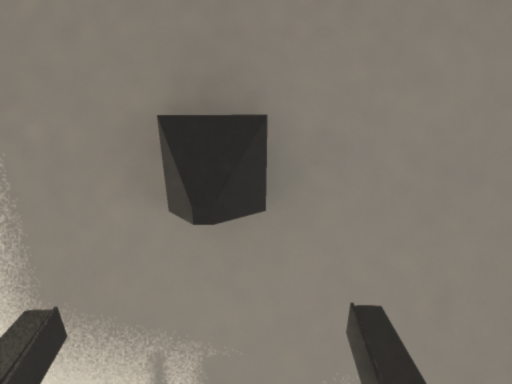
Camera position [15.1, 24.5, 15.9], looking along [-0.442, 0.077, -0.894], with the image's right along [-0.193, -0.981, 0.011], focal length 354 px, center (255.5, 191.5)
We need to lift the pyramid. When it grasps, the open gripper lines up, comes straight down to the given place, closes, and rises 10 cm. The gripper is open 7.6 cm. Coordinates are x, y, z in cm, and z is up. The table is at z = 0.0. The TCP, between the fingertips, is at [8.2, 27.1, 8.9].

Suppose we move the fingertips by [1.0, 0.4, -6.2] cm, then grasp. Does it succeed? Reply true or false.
true

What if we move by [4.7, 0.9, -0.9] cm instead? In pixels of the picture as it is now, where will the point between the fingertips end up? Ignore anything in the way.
[120, 149]

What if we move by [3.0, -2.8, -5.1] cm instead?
[277, 133]
